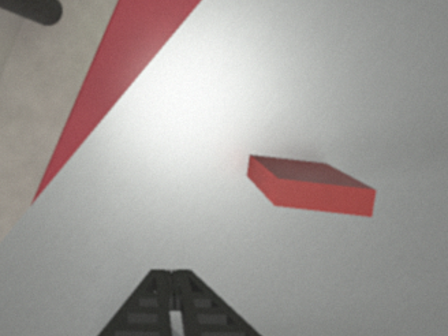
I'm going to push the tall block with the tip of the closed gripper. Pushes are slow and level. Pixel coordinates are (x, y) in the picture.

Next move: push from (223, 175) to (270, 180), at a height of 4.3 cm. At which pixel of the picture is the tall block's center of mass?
(303, 182)

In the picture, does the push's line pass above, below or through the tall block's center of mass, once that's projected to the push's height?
Through it

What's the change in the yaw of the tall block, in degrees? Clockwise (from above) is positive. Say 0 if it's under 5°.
0
